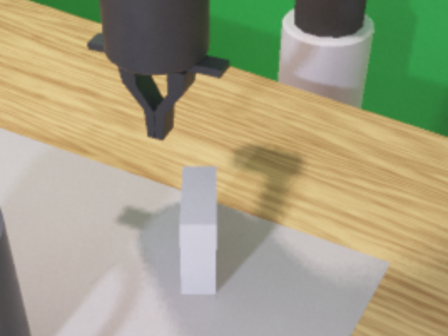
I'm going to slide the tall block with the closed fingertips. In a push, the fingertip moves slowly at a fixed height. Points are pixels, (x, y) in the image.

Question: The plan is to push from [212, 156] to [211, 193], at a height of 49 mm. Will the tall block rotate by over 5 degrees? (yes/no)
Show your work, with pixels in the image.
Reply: In the image, it goes mostly down.
The center of mass is at [199, 230]. Projected to the push's height, it's at [198, 210].
The push's line passes right of the center of mass.
Pushing down, right of the center of mass, turns it clockwise.
Answer: yes
